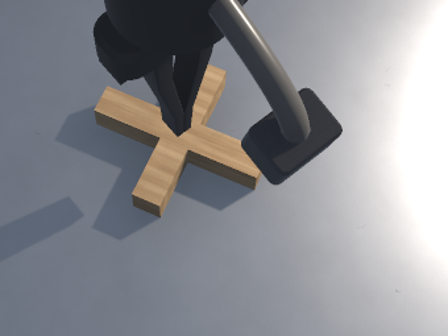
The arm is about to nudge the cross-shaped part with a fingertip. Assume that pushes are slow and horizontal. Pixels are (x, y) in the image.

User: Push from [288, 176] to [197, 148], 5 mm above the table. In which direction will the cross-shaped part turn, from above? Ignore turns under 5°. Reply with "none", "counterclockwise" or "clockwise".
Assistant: none
